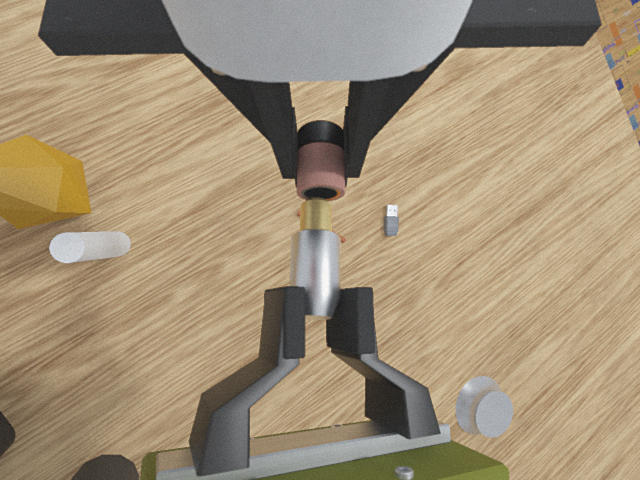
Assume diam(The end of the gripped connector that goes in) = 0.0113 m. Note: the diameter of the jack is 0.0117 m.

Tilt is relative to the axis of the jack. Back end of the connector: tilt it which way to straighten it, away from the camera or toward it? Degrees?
Away from the camera, 6°

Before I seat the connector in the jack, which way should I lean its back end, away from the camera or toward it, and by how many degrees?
Away from the camera, by 6 degrees.

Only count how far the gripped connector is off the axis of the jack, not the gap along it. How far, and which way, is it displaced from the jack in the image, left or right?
1.6 mm left

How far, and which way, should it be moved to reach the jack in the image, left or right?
1.6 mm right

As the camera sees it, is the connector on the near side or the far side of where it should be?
the far side

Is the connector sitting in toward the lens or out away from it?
out
